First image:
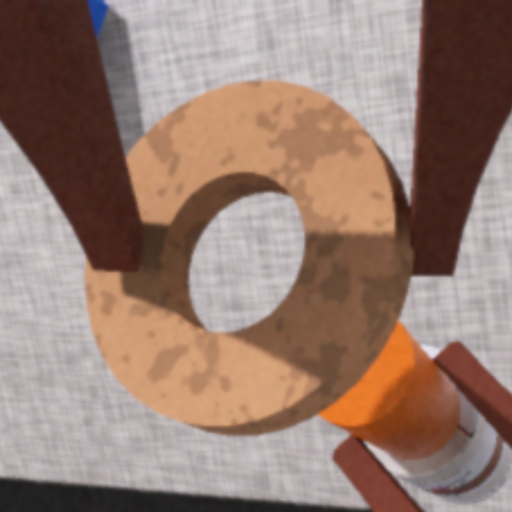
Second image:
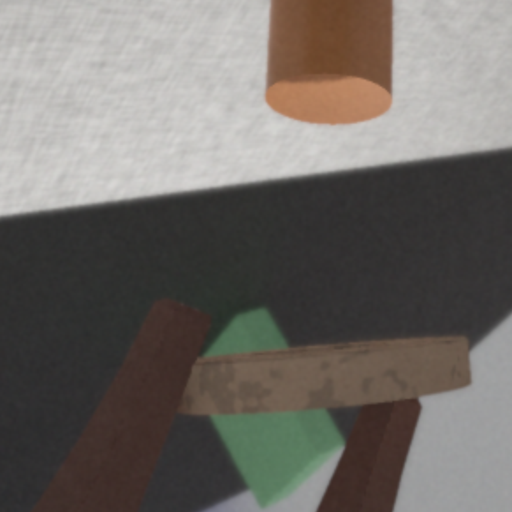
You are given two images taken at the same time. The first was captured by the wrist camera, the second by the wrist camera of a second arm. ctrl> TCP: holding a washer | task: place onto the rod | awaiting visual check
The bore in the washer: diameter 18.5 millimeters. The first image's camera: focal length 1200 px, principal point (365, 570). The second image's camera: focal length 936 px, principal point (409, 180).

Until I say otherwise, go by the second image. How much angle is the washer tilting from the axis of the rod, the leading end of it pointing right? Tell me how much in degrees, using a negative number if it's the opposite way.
-6
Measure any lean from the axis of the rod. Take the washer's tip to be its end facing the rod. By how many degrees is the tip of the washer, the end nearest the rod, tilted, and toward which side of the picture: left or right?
6° to the left
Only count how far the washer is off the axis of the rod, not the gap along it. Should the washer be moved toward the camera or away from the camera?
toward the camera
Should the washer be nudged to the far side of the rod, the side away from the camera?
No
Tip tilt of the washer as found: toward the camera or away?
As found, the tip is tilted 10° toward the camera.
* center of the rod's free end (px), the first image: (352, 363)
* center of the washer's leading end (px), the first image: (256, 269)
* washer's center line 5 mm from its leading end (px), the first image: (236, 255)
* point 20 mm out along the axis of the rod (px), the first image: (317, 335)
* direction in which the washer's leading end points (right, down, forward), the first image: [0.39, 0.10, 0.92]
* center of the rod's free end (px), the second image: (328, 100)
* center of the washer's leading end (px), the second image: (322, 348)
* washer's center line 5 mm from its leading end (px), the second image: (324, 386)
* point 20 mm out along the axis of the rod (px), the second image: (324, 237)
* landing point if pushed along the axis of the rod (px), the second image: (329, 118)
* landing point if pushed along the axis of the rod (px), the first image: (327, 329)
